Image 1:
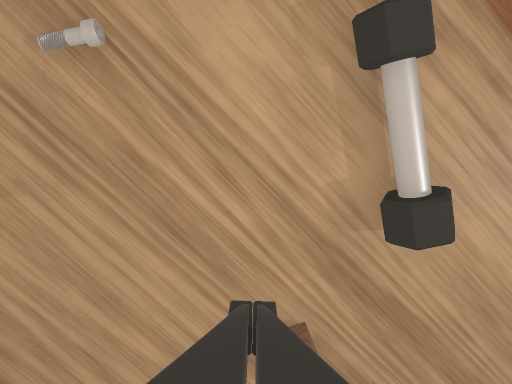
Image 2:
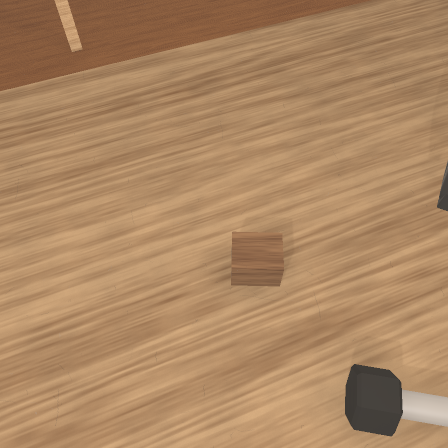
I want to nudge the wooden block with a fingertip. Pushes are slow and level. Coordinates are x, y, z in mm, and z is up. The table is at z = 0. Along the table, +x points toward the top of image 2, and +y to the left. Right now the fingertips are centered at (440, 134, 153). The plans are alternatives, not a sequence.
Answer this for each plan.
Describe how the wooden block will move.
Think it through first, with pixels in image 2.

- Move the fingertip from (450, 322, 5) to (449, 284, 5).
Center of mass: (256, 259)
Path: (211, 273) to (246, 274)
Looking along the push, its line passes 10 mm right of the center of mass.
Pushing on the right turns it counterclockwise.
Answer: It slides, and turns counterclockwise by about 5° (seen from above).

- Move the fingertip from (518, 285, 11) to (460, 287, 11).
Center of mass: (256, 259)
Path: (243, 217) to (243, 262)
Looking along the push, its line passes 13 mm right of the center of mass.
Pushing on the right turns it counterclockwise.
Answer: It slides, and turns counterclockwise by about 35° (seen from above).

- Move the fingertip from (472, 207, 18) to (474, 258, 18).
Center of mass: (256, 259)
Path: (316, 249) to (270, 248)
Looking along the push, its line passes 15 mm right of the center of mass.
Pushing on the right turns it counterclockwise.
Answer: It slides, and turns counterclockwise by about 20° (seen from above).
